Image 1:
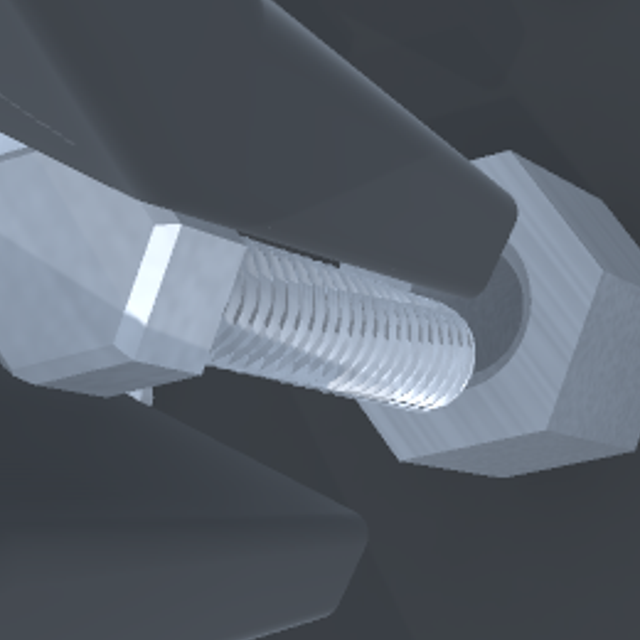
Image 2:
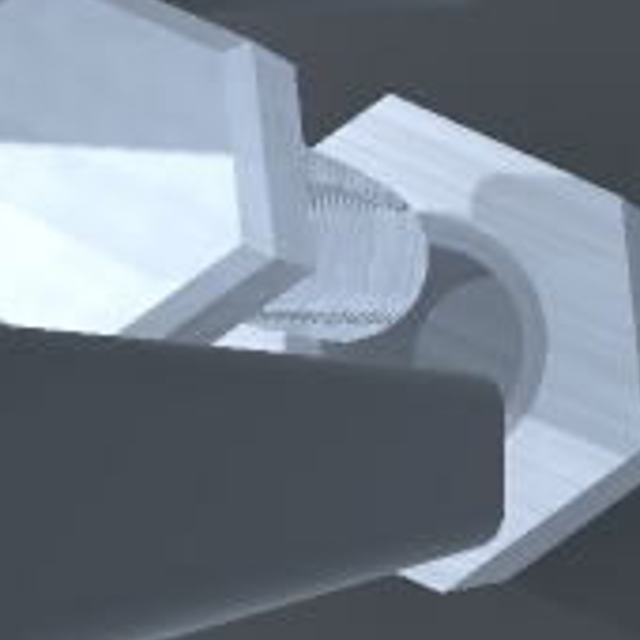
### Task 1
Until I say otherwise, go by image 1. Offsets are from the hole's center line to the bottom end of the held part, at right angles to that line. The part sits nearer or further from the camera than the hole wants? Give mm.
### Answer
Nearer, 1 mm.
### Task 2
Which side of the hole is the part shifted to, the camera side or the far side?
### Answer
The camera side, 1 mm.
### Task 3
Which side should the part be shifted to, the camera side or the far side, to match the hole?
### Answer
The far side, 1 mm.
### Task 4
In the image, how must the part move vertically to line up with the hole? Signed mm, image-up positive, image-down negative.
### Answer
+3 mm
